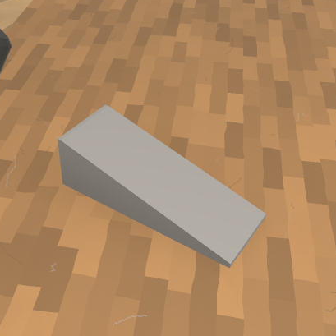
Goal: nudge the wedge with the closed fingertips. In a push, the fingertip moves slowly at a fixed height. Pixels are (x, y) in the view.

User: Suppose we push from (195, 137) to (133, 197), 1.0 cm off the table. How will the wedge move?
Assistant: It slides, and turns clockwise by about 30° (seen from above).
